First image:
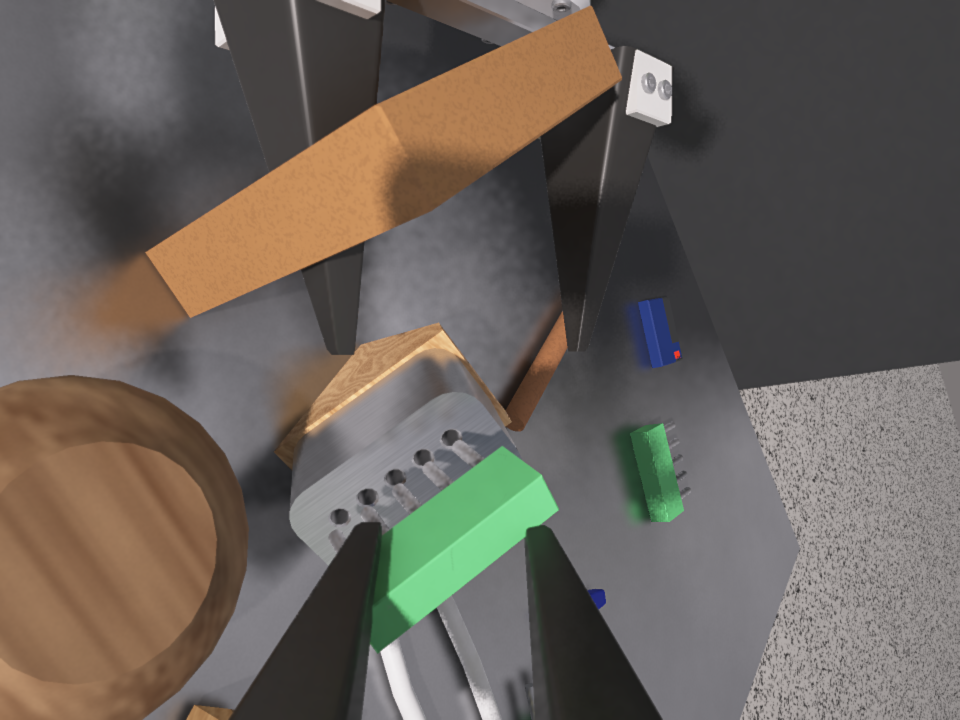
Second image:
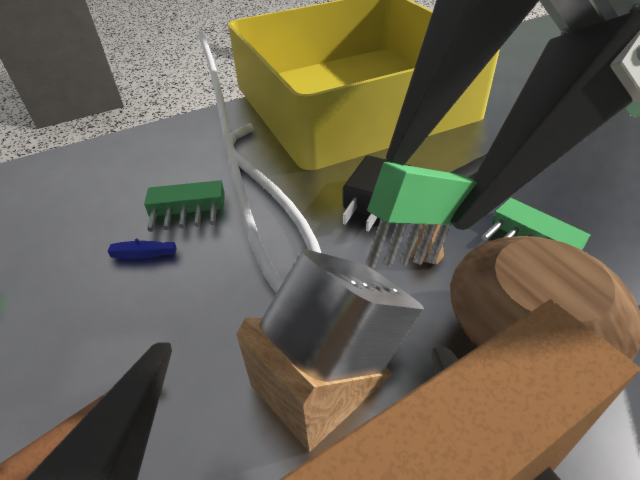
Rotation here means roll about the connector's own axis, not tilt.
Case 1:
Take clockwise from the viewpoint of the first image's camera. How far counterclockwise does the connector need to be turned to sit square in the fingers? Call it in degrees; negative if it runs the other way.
-29
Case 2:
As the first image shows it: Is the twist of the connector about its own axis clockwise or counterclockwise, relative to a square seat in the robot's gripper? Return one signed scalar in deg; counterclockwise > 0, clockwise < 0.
29
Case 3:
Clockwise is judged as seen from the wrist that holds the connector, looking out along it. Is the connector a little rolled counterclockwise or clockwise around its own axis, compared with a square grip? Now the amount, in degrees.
29 deg counterclockwise
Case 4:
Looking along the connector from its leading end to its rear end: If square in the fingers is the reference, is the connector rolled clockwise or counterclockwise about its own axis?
Clockwise
